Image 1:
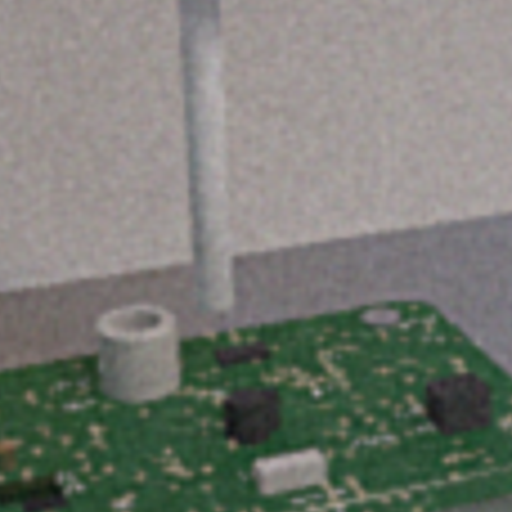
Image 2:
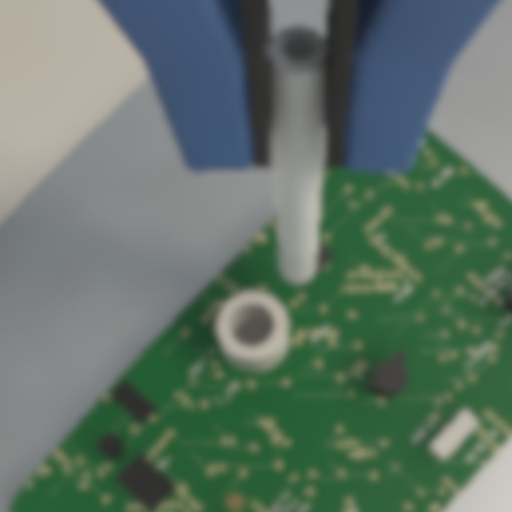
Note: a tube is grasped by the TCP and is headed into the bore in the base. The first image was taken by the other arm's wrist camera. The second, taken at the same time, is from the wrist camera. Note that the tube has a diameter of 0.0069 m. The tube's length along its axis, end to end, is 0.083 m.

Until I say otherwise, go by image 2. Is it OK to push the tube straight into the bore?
Not yet. Shift the tube 10 mm left and 11 mm toward the camera. Then slide it straight in.
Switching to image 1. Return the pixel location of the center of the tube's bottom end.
[214, 303]
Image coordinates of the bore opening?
[136, 321]
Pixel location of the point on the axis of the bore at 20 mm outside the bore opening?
[128, 214]
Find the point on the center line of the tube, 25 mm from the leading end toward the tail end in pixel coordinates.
[207, 171]
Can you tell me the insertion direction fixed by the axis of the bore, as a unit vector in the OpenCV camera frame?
[0.00, 0.91, 0.41]
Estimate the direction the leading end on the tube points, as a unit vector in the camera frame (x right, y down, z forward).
[0.00, 0.91, 0.41]
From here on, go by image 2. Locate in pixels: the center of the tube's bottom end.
[297, 267]
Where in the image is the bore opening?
[252, 324]
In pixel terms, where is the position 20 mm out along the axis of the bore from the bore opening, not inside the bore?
[246, 296]
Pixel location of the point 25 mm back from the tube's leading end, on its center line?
[298, 222]
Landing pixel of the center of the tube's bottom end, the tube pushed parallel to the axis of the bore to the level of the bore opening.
[297, 267]
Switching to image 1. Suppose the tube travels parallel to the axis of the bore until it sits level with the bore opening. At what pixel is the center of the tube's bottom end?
[214, 304]
